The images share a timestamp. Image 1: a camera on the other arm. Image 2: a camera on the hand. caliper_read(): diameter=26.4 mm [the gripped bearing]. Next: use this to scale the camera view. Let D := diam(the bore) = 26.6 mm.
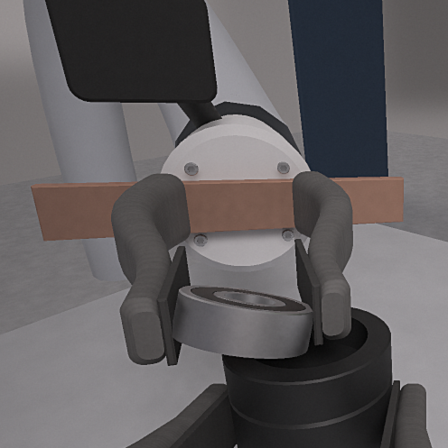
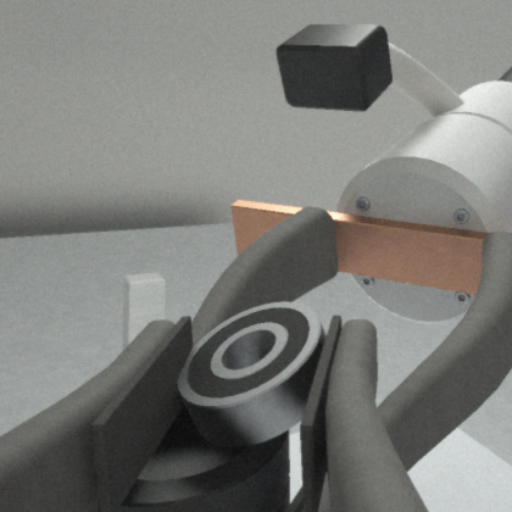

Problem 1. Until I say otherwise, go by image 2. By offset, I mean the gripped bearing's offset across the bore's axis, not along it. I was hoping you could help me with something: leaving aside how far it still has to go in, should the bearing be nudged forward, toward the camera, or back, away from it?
forward
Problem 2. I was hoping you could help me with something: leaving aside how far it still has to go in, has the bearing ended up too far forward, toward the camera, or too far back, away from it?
back
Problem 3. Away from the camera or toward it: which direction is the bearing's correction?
Toward the camera.
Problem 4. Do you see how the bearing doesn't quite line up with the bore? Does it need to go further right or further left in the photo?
It needs to go further left.
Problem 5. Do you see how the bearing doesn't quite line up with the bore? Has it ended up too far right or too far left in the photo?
It's ended up too far right.
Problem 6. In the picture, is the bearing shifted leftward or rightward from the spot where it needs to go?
It's shifted rightward.
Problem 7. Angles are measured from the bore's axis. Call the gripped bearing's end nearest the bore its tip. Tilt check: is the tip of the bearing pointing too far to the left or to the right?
right
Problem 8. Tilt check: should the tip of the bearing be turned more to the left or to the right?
left
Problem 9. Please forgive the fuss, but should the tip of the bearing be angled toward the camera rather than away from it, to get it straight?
Yes
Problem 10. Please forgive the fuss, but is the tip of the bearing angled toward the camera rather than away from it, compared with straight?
No
